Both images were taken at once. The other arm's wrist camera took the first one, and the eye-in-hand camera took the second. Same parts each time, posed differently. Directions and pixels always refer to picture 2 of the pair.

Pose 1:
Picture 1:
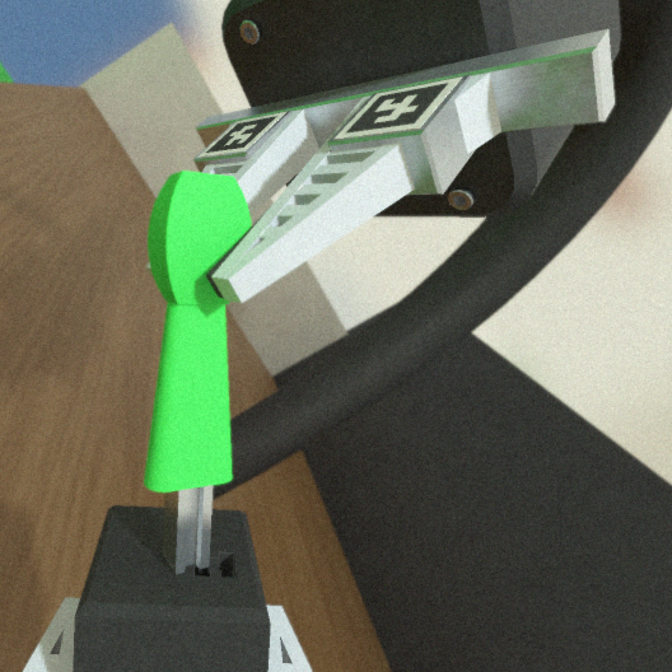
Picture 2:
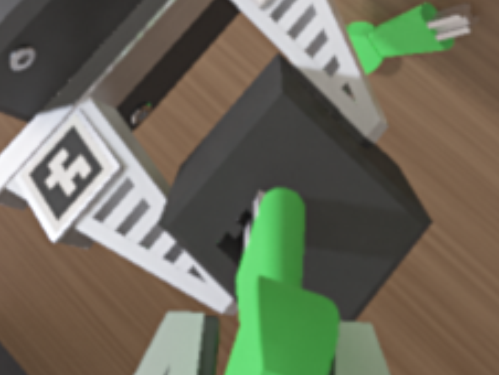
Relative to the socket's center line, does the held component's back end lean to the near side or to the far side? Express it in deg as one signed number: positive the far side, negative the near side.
0
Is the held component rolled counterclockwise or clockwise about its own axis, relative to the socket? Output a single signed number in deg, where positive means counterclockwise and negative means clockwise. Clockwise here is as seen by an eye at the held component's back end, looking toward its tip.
24
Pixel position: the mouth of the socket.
(248, 242)

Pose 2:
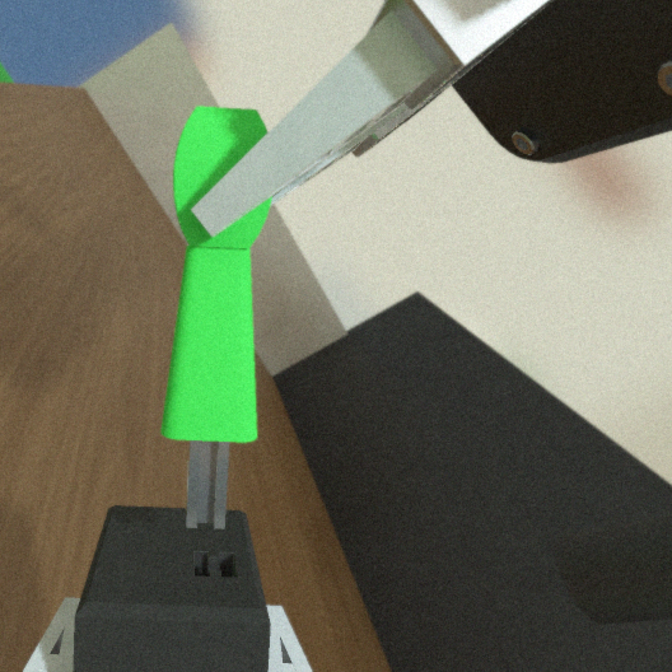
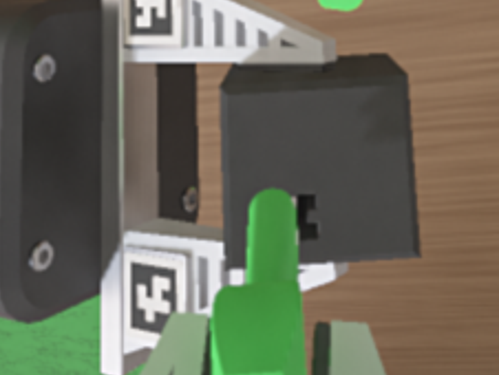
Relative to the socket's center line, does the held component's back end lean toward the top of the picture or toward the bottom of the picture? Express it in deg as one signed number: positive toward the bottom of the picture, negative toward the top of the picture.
0
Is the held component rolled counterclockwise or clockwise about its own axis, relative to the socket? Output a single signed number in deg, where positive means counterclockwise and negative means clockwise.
1
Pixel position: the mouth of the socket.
(296, 217)

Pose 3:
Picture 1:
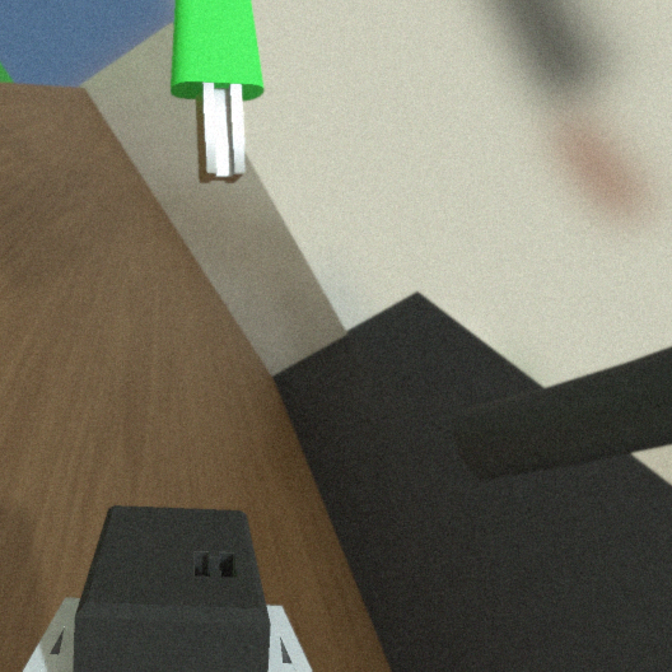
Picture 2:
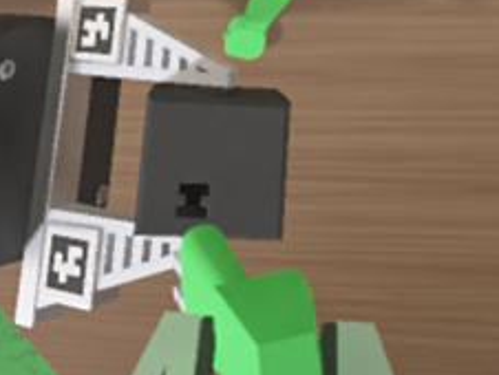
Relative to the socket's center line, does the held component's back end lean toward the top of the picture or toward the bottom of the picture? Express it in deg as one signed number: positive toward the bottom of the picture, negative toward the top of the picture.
-4
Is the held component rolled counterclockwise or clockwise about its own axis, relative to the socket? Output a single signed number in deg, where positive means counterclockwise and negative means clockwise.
11
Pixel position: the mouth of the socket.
(193, 200)

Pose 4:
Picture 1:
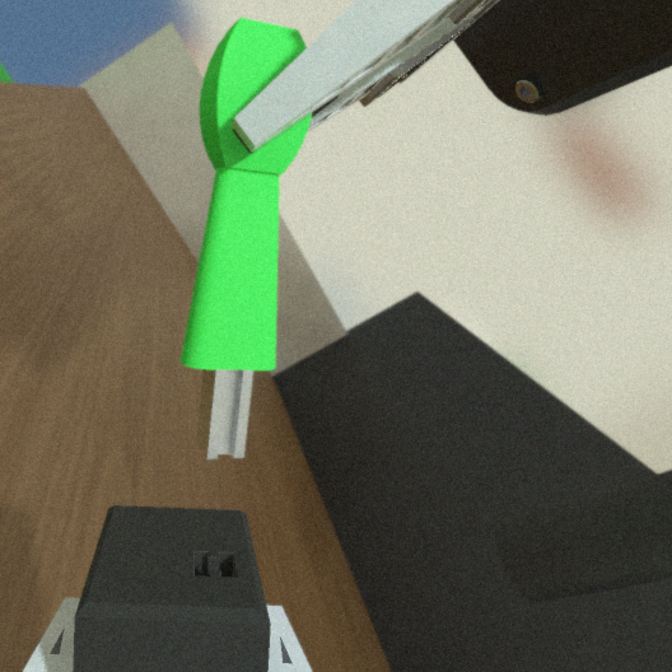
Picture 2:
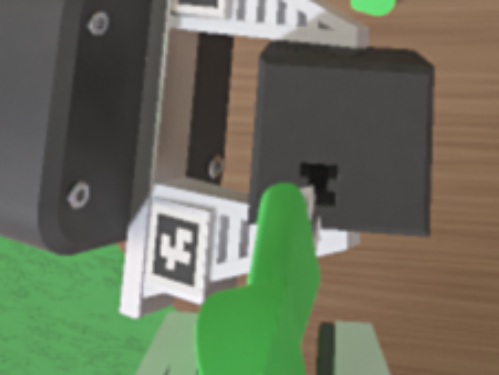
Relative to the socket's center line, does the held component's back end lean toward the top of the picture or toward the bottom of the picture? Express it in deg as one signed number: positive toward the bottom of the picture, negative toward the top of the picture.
3
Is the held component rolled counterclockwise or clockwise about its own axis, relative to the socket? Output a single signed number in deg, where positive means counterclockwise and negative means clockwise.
16
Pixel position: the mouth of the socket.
(318, 184)
